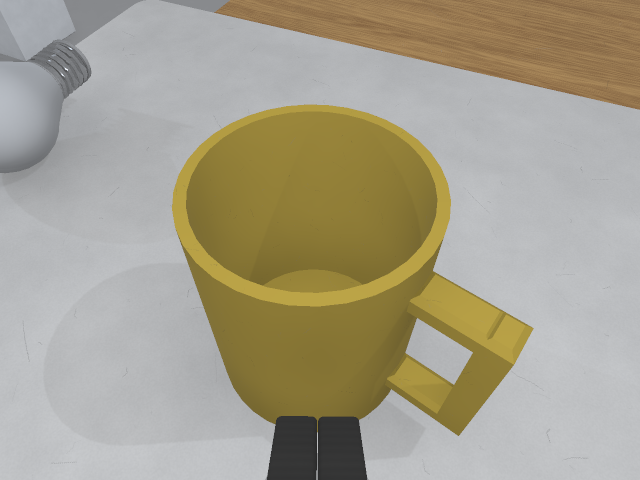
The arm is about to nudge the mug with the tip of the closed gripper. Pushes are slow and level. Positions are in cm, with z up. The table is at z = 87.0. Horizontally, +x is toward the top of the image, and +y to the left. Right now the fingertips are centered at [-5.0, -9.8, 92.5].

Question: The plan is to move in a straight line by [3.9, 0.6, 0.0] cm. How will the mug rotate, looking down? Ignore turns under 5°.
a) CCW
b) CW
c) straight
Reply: b
